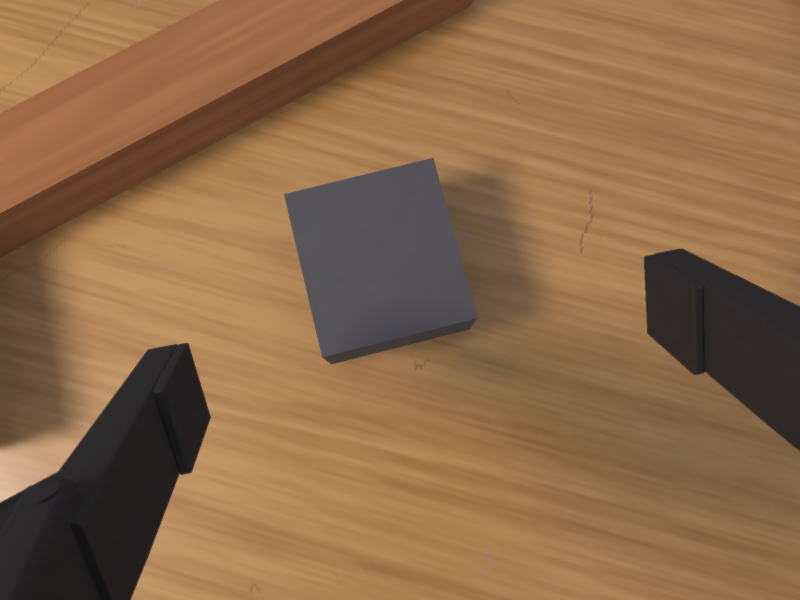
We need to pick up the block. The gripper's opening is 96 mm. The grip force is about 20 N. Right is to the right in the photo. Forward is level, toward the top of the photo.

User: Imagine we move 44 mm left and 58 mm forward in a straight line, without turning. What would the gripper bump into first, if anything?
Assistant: Nothing
